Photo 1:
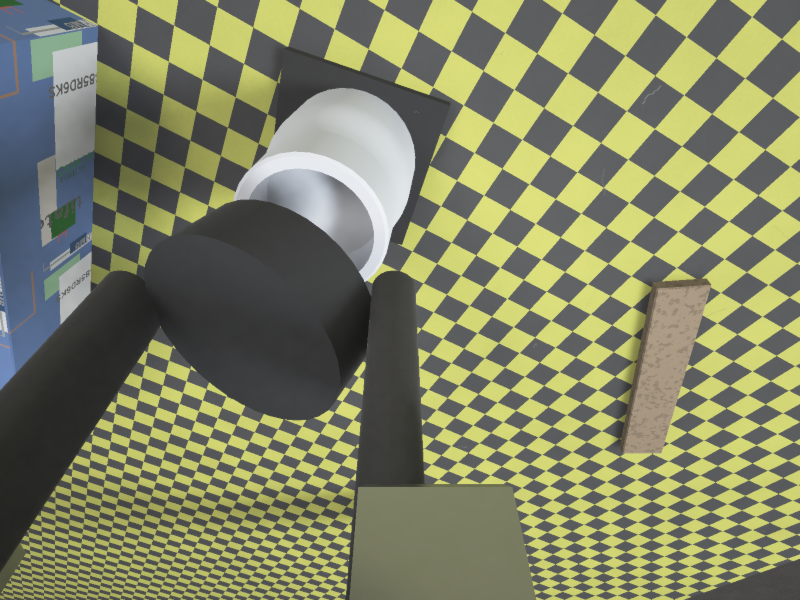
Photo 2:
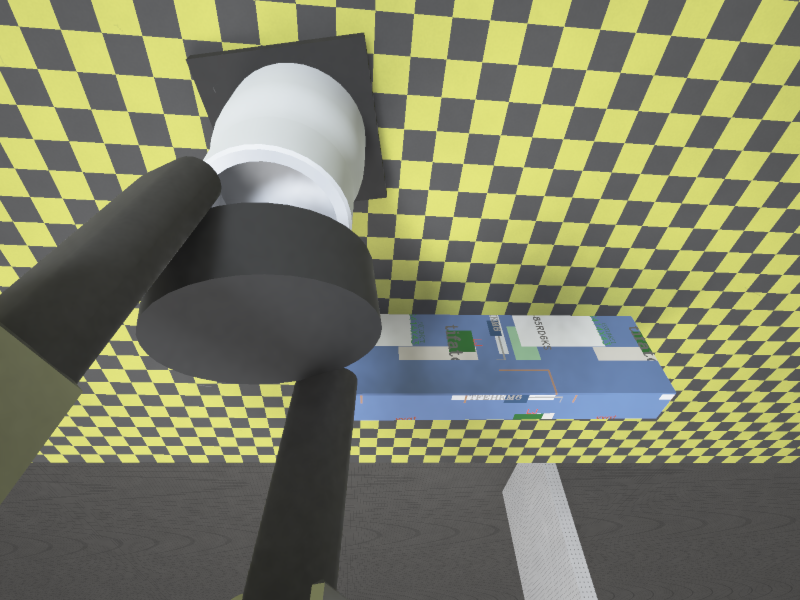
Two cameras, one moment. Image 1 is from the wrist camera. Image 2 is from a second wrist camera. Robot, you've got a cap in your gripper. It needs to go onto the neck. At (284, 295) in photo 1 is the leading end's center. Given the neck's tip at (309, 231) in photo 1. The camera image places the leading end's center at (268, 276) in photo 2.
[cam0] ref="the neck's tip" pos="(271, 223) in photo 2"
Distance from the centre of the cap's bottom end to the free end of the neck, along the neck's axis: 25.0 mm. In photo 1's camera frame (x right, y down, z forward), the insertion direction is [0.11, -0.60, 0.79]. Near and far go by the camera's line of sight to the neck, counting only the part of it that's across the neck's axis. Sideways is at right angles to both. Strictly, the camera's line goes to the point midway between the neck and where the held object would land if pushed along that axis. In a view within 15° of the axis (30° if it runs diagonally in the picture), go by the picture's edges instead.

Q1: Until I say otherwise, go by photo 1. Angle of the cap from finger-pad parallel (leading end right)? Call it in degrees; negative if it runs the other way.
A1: 23
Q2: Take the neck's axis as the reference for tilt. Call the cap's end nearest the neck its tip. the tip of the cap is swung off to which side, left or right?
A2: right
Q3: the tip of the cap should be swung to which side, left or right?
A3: left
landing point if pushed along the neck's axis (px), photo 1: (311, 244)
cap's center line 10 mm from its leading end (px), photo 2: (268, 312)
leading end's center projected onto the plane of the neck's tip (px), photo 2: (283, 218)
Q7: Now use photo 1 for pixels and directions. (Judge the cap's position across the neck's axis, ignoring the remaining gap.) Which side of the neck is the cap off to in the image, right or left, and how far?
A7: Right, 1.9 mm
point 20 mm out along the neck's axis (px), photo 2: (257, 268)
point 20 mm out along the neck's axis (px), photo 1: (288, 270)
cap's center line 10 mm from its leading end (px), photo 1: (258, 319)
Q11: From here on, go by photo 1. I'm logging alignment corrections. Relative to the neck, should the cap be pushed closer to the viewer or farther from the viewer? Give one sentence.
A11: It should be pushed closer to the viewer.
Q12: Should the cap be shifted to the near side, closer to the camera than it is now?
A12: Yes
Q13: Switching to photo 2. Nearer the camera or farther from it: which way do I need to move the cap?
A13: Farther from it.
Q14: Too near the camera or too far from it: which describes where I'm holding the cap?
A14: Too near the camera.
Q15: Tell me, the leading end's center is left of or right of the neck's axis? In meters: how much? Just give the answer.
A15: 0.0029 m right
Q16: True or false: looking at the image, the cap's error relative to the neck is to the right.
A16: True
